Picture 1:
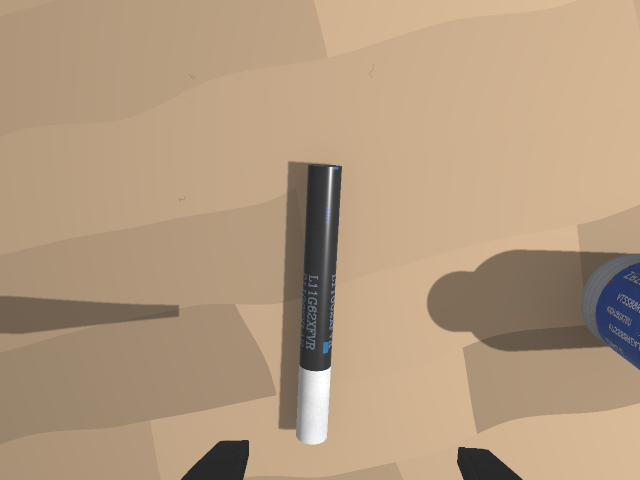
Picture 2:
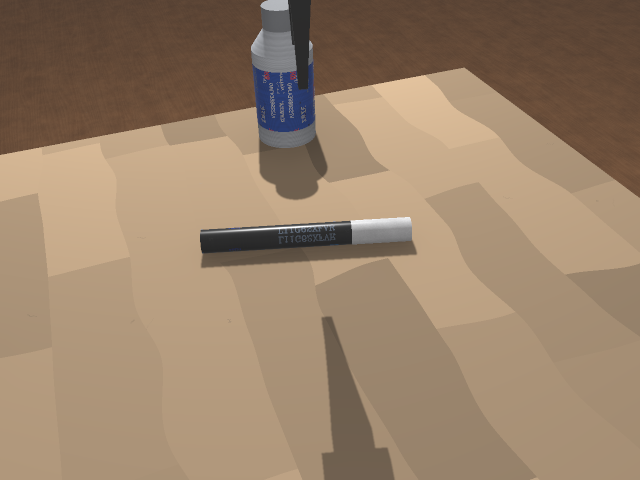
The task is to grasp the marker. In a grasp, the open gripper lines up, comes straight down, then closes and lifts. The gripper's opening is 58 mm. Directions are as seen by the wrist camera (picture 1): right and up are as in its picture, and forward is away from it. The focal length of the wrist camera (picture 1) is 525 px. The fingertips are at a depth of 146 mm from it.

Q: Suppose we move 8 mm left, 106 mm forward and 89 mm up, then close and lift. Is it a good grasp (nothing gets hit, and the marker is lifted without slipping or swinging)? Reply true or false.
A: true

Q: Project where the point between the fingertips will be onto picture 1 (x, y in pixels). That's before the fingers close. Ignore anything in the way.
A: (322, 176)

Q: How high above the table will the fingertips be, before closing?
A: 3 mm

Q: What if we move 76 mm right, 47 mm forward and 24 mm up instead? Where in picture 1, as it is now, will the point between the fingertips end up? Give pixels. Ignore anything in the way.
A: (552, 333)
